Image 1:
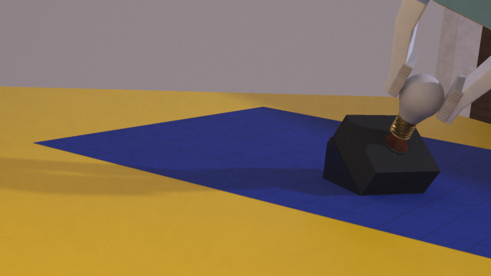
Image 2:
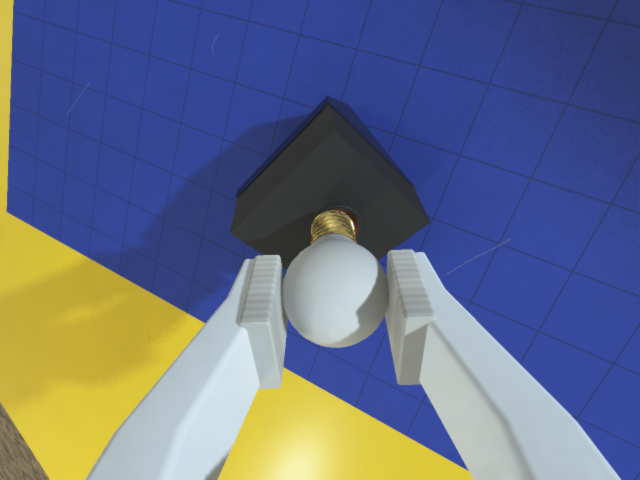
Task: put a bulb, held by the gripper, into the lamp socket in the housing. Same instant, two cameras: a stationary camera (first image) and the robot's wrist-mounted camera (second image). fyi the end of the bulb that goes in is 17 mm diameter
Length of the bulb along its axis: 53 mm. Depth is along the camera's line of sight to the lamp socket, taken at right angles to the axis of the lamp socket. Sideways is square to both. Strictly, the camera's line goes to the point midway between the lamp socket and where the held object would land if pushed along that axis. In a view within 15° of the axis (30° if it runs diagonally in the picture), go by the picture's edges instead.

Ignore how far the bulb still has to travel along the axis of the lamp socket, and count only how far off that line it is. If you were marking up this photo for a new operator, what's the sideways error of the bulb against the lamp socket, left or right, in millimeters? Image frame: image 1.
Left, 2.7 mm
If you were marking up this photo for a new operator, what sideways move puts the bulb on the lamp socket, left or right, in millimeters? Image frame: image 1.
Right, 2.7 mm
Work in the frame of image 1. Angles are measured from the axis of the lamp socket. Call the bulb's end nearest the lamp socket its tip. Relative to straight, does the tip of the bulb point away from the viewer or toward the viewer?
toward
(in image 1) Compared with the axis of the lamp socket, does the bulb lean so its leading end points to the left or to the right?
right
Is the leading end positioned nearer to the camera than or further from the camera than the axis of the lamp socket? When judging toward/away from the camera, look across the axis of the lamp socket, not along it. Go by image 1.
further
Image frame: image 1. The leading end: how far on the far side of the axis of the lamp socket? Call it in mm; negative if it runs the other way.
4.4
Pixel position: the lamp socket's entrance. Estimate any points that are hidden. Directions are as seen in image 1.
[397, 143]
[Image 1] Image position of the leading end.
[399, 133]
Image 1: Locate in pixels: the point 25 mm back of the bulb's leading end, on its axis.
[414, 108]
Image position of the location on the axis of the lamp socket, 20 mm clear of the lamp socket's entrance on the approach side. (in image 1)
[409, 125]
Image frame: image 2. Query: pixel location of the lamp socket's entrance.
[337, 227]
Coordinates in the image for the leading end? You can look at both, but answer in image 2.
[332, 227]
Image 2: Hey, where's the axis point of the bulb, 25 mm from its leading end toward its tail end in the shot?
[334, 268]
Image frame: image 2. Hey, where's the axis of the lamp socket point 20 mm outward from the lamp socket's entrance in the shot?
[342, 260]
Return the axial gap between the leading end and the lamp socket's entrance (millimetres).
5.9 mm
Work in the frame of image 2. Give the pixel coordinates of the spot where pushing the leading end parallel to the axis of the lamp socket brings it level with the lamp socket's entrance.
[331, 218]
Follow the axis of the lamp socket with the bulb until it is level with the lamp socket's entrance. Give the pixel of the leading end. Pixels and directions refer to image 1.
[396, 138]
